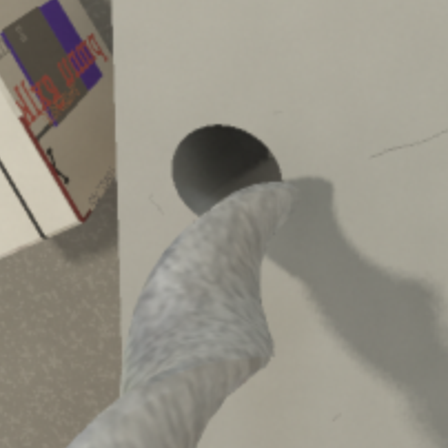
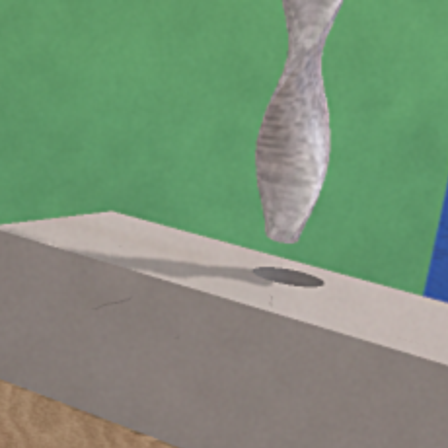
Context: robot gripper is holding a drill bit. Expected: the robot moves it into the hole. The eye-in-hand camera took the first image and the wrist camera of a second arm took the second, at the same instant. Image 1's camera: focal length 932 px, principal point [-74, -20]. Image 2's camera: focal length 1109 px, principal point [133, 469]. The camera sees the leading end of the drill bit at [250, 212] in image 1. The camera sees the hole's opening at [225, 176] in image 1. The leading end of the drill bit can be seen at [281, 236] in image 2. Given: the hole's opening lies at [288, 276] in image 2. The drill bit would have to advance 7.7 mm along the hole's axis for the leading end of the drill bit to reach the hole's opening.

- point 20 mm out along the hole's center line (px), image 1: [179, 244]
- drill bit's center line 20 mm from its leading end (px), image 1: [211, 307]
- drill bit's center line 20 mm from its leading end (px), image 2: [296, 118]
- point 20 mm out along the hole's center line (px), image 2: [311, 165]
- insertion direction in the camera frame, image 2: [-0.14, 0.91, 0.39]
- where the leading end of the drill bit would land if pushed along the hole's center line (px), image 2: [273, 278]
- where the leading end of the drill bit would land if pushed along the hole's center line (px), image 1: [264, 188]
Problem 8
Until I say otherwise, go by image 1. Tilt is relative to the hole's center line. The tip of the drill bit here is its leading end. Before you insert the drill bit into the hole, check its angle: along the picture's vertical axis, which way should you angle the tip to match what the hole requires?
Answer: Down
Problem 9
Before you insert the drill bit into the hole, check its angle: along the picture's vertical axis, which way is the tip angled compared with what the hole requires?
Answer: Up
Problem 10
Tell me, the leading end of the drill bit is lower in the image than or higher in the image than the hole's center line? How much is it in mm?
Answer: 0.4 mm lower
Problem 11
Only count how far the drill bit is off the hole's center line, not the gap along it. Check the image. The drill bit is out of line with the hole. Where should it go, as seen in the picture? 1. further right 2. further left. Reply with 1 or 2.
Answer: 2
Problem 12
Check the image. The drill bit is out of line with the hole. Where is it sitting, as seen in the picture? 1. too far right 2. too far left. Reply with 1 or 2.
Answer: 1
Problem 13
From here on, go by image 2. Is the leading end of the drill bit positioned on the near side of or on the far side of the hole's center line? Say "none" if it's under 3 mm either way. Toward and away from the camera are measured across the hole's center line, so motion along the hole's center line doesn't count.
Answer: near side
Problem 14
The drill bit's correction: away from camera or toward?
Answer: Away from the camera.
